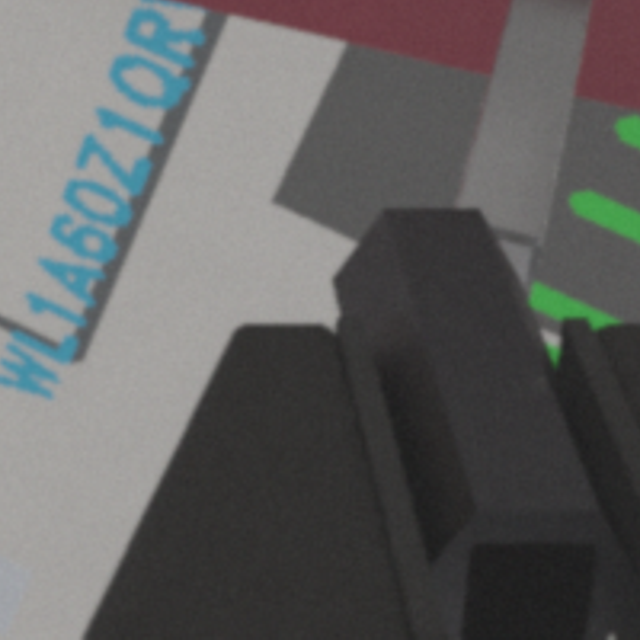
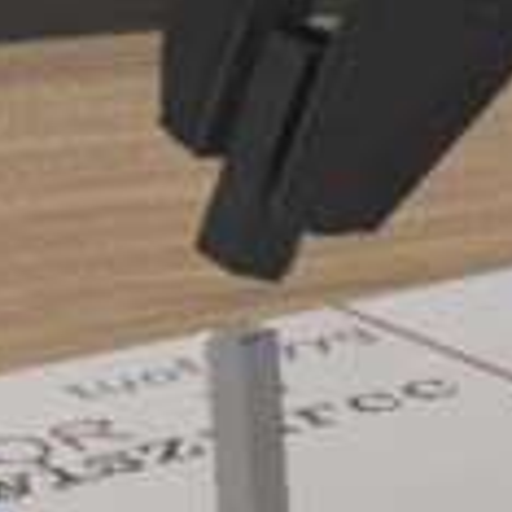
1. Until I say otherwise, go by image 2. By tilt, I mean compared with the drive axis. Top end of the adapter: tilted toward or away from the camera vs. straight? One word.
toward
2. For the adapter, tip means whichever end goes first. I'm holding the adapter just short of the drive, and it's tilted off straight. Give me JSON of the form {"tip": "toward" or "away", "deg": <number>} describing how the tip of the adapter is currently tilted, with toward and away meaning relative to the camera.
{"tip": "away", "deg": 8}
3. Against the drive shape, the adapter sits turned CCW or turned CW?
CCW
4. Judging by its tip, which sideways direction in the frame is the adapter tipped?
Left
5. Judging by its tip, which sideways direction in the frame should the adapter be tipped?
Right
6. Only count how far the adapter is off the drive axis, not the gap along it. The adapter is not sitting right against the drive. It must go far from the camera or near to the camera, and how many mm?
Near to the camera, by 5.6 mm.
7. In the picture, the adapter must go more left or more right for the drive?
More left
